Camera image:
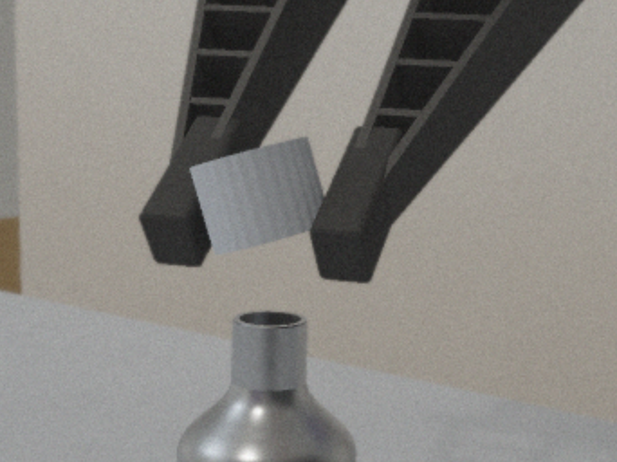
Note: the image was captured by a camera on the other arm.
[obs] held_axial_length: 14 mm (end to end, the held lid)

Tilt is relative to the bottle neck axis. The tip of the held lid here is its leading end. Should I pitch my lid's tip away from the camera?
Yes.
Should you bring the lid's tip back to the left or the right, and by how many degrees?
The left, 16.9°
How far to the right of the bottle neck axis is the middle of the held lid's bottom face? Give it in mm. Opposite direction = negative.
0.3
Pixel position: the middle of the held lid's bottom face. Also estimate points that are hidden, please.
(273, 238)
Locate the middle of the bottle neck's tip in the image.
(270, 318)
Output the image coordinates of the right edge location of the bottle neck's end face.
(308, 319)
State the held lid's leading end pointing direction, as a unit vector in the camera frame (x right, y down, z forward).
[0.26, 0.96, 0.12]
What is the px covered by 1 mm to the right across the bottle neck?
6.5
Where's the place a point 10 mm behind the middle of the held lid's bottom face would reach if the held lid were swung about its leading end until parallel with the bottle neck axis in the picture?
(274, 173)
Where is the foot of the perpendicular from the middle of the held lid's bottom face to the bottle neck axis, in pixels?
(271, 239)
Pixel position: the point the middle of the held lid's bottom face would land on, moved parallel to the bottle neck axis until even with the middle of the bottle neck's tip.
(272, 317)
